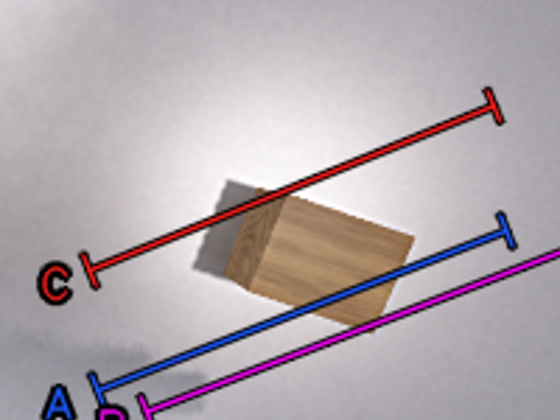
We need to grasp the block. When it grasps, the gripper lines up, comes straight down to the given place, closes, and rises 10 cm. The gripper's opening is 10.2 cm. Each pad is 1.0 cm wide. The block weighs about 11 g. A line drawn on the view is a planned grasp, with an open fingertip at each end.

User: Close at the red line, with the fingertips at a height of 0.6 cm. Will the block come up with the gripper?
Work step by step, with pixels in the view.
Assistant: Open fingertips: (89, 270) and (493, 106)
Way in: clear.
The fingers overlap it by 1.9 cm from their tips.
They meet a corner or a slope.
That's too steep for friction to hold.
Answer: No
